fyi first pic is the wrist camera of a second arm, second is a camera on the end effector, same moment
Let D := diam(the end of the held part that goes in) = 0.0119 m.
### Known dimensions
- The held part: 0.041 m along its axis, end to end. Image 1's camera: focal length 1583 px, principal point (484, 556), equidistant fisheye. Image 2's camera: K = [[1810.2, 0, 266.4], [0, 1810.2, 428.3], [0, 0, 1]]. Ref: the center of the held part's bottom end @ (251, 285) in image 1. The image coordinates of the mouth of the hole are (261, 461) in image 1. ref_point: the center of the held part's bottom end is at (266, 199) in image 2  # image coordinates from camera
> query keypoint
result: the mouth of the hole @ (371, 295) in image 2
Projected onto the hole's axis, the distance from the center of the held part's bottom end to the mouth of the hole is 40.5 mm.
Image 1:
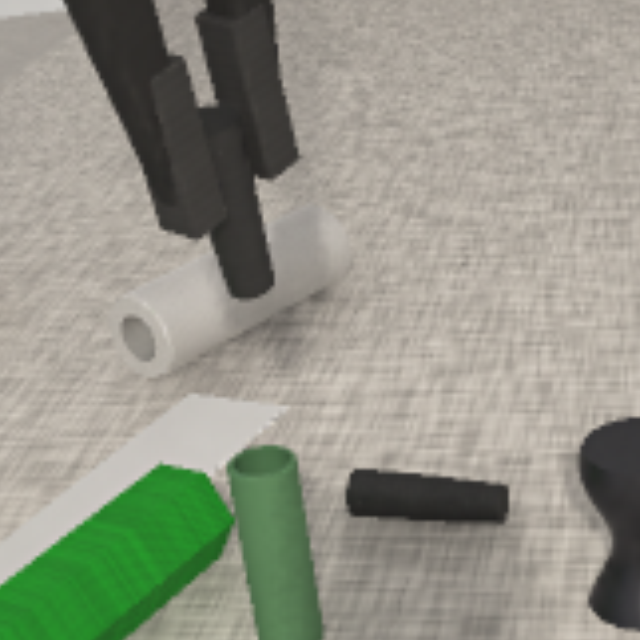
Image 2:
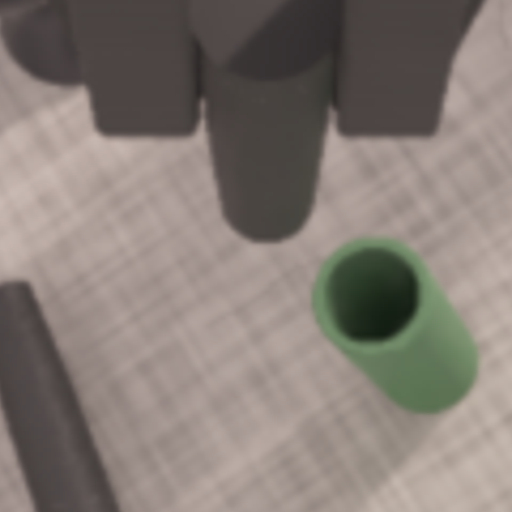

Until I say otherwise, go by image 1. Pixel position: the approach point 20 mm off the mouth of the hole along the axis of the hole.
(247, 378)
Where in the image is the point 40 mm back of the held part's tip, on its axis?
(207, 123)
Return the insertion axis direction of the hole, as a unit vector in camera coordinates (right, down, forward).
[0.08, 0.85, 0.52]
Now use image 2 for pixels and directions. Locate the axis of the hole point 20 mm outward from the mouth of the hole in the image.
(340, 257)
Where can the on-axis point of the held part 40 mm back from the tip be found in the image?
(266, 14)
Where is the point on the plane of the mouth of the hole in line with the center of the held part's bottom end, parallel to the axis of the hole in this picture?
(342, 285)
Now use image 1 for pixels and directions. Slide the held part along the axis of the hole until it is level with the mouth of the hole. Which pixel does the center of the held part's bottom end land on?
(278, 455)
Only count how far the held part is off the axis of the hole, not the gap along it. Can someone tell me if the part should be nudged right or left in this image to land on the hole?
It should be nudged left.
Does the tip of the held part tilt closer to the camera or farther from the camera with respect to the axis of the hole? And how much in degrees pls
farther, 14°
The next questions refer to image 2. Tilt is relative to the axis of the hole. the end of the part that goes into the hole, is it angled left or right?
left
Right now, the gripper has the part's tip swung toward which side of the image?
Left
